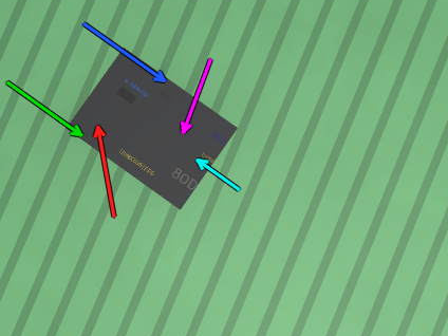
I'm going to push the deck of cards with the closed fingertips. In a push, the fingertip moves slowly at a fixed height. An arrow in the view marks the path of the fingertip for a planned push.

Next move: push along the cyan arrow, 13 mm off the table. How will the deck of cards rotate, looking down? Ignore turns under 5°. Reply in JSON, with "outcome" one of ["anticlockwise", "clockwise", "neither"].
{"outcome": "neither"}
